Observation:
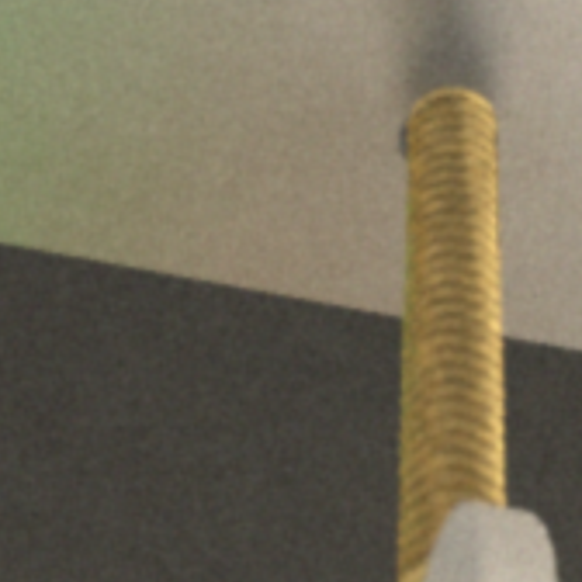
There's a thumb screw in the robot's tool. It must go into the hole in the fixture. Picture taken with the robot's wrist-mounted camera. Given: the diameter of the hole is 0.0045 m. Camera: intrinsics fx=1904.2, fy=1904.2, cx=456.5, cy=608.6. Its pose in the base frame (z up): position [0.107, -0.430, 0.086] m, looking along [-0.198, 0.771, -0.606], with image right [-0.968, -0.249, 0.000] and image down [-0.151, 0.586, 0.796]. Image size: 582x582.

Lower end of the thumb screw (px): (452, 121)
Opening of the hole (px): (448, 140)
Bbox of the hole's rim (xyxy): [398, 100, 498, 179]
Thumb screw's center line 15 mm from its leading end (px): (452, 367)
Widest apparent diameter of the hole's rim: 100 px
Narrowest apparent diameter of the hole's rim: 80 px
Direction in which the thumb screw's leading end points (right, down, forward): [0.00, -0.80, 0.61]
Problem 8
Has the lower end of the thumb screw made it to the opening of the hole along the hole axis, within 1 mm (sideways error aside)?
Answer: Yes
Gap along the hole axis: 0.2 mm
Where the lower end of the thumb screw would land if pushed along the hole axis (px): (452, 119)
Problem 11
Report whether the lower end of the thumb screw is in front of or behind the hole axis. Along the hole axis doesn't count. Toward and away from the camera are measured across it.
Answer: In front
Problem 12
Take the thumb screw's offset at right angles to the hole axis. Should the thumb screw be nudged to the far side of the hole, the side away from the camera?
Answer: Yes
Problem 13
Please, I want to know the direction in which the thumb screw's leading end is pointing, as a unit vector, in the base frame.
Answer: [0.00, 0.00, -1.00]
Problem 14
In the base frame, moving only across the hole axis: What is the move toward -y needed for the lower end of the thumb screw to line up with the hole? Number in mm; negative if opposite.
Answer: -1.2
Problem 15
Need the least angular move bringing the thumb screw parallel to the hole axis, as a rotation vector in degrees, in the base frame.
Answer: [0, 0, 0]
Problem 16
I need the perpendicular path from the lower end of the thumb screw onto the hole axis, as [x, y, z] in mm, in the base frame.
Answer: [-0.1, 1.2, 0.0]
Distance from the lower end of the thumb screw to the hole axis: 1.2 mm
